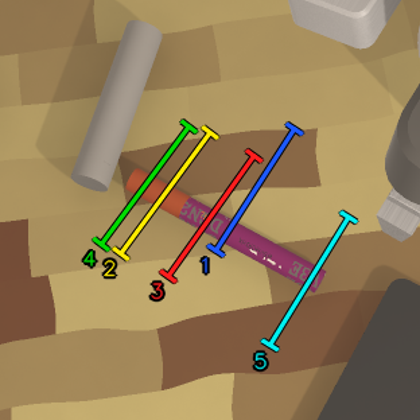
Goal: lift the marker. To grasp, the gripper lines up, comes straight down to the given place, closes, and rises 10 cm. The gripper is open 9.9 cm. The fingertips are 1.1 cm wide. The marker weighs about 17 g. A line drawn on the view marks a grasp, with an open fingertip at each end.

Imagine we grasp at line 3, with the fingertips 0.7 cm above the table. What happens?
It's held firmly, and lifts cleanly.
